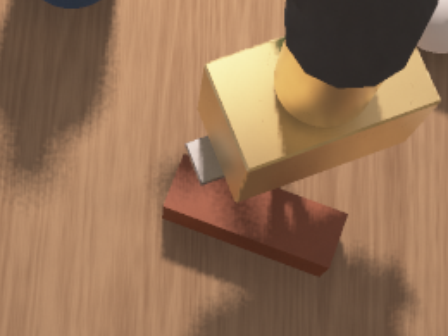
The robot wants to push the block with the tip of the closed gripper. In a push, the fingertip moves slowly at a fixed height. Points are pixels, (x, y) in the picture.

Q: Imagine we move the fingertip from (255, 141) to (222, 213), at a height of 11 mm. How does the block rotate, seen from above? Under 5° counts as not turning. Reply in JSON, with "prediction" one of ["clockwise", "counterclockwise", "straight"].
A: {"prediction": "counterclockwise"}
